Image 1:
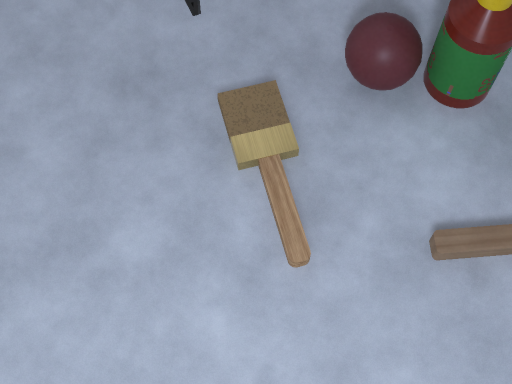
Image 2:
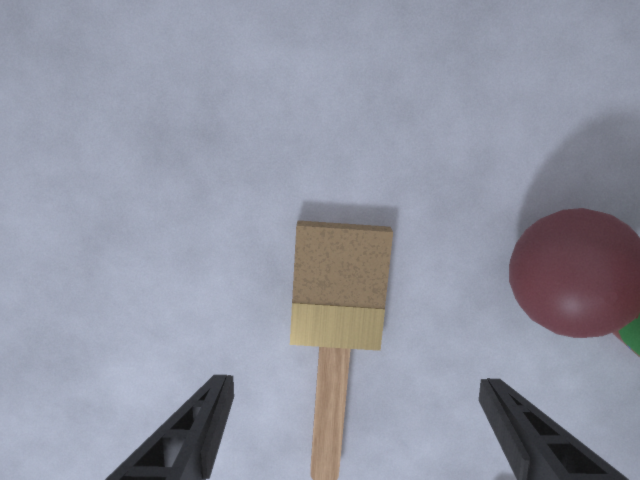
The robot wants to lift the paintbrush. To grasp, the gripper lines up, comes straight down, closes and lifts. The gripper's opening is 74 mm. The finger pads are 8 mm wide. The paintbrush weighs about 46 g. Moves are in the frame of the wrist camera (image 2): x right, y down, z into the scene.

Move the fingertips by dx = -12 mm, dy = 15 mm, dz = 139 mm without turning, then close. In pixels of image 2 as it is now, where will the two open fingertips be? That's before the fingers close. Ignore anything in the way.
[253, 343] and [384, 345]

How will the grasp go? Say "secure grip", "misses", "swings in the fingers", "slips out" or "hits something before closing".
misses
